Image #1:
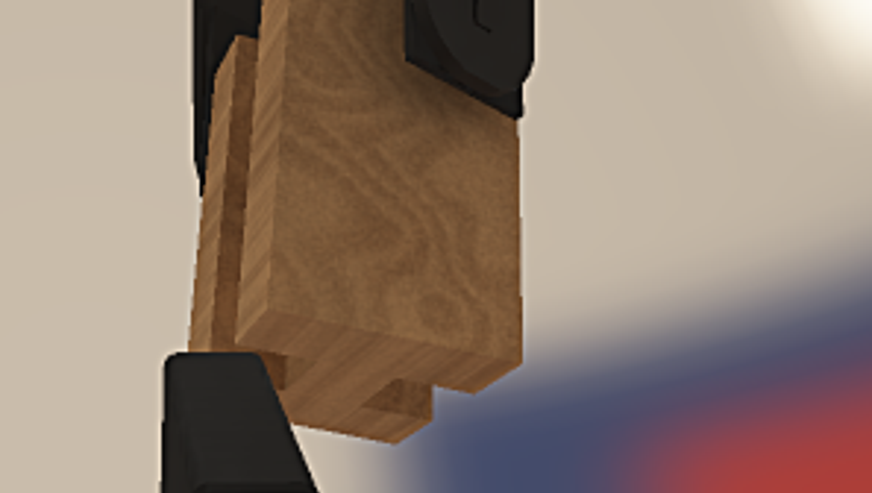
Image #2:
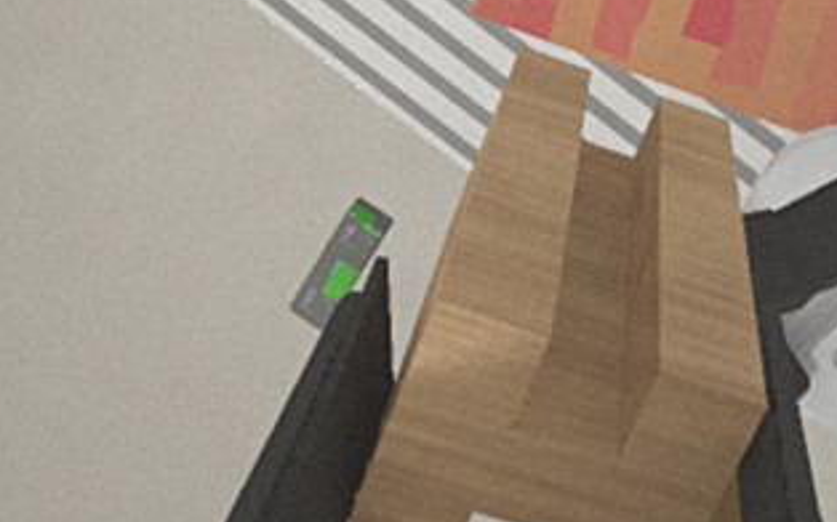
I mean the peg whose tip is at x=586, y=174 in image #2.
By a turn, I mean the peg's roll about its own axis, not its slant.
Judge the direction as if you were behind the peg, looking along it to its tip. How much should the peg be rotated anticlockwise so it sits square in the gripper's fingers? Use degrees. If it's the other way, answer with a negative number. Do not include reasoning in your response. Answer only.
+19
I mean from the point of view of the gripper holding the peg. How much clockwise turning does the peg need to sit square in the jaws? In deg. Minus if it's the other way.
-19
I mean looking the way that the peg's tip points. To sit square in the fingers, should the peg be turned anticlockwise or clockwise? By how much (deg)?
19 degrees anticlockwise
